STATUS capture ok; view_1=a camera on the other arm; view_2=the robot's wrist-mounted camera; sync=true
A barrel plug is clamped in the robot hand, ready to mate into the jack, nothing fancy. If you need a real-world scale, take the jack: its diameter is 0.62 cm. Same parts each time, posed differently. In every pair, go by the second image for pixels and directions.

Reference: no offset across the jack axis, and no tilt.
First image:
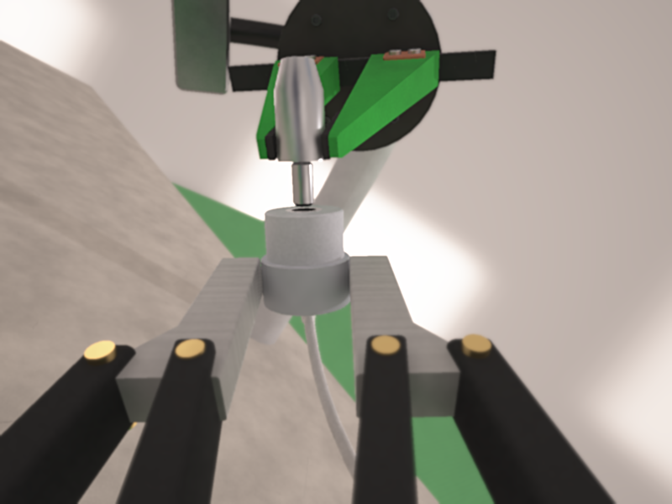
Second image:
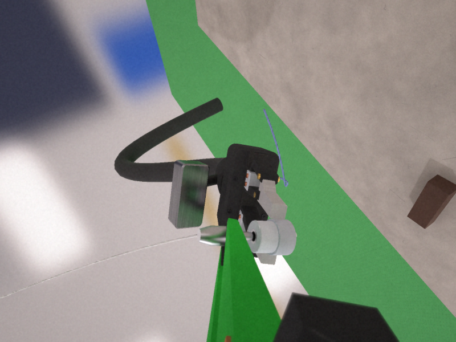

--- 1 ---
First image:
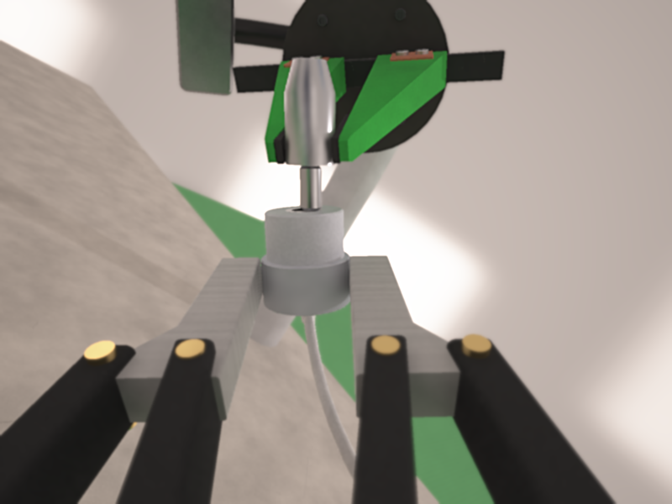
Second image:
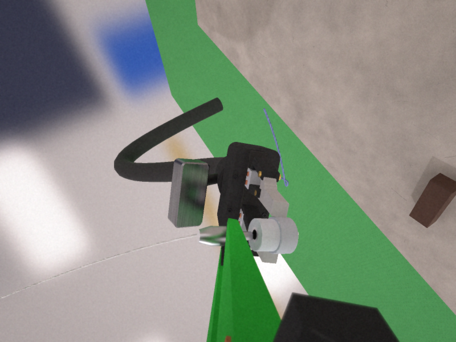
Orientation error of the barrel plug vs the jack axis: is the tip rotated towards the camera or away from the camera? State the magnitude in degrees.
2° towards
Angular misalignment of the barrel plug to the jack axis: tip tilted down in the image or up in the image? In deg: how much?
1° up
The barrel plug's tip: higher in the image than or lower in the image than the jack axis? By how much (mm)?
1 mm lower
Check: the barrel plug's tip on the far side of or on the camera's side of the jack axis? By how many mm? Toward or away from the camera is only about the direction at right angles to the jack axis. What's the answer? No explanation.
3 mm to the far side
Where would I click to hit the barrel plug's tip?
[252, 235]

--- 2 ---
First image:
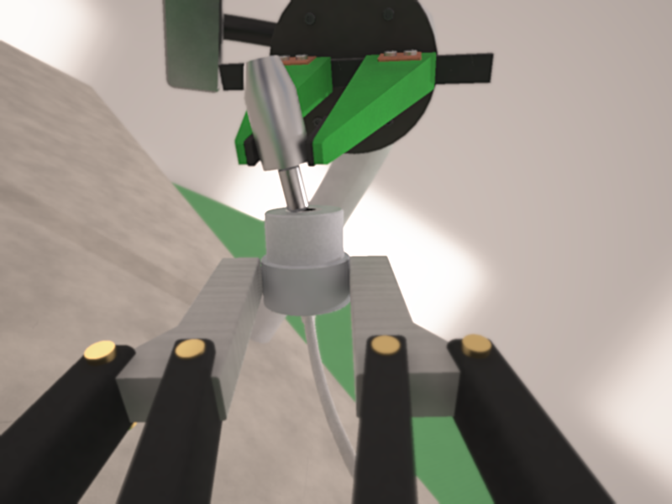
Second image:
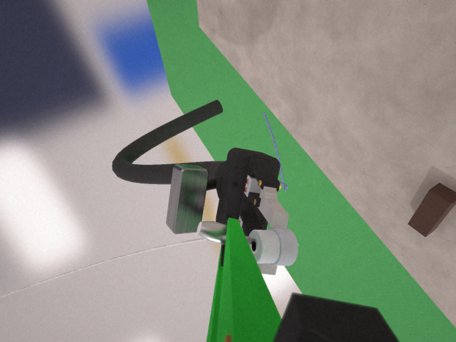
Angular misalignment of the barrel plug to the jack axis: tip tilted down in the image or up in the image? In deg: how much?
12° down
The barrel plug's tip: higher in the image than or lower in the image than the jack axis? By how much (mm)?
3 mm higher
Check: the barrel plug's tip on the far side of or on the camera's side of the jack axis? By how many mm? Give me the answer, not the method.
3 mm to the far side
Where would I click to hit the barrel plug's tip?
[250, 241]
